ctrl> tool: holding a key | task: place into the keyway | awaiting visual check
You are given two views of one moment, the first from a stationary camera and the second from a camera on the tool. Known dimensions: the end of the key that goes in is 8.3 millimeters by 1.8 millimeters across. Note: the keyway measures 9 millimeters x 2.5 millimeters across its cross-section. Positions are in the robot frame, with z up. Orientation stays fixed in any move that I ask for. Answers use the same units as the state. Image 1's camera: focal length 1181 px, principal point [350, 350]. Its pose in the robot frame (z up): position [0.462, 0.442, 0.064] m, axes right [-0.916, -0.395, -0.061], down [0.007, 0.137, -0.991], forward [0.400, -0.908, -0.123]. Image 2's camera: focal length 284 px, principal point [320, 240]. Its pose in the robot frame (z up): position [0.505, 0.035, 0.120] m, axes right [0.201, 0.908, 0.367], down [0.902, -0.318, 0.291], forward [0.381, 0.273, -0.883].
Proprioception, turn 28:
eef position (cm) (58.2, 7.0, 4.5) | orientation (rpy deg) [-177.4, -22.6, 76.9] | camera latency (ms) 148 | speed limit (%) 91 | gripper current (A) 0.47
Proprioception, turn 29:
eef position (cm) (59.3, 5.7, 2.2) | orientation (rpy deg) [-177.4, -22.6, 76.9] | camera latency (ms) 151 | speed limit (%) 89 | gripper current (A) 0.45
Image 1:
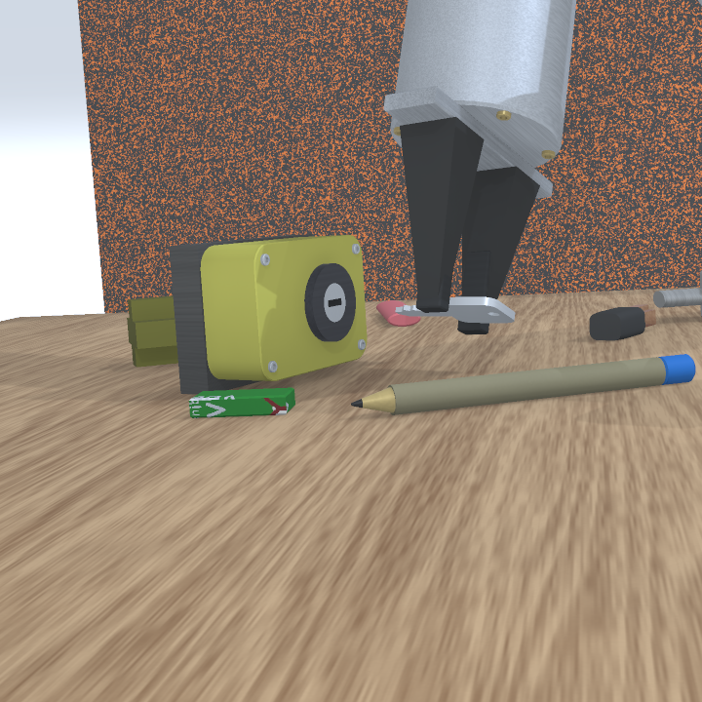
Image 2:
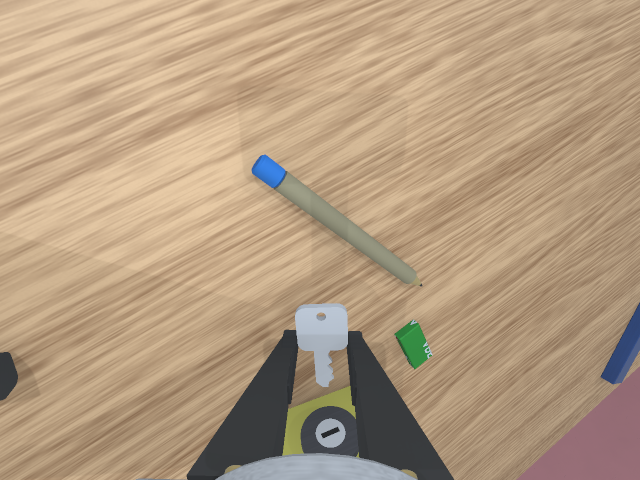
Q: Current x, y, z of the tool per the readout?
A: (59.3, 5.7, 2.2)
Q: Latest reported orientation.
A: [-177.4, -22.6, 76.9]
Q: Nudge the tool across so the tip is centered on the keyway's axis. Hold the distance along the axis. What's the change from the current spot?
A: (0.0, 0.0, 0.3)
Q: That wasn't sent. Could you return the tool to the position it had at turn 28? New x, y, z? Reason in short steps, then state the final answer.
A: Now at (59.3, 5.7, 2.2)
Move by (-1.1, 1.3, 2.3)
x: 59.3 - 1.1 = 58.2
y: 5.7 + 1.3 = 7.0
z: 2.2 + 2.3 = 4.5
=> (58.2, 7.0, 4.5)
